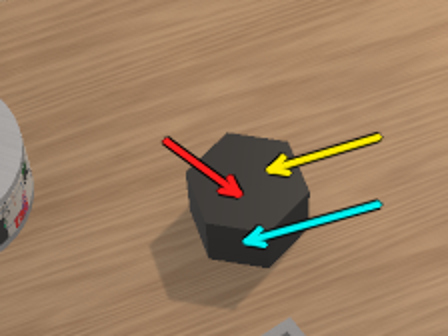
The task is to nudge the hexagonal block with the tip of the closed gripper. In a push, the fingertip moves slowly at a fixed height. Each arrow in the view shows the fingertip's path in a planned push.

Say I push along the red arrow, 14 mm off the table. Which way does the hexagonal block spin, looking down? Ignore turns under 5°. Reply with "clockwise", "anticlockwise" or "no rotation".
no rotation

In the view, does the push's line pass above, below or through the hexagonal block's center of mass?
Through it

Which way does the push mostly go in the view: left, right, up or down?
right

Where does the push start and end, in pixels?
From (166, 141) to (238, 193)
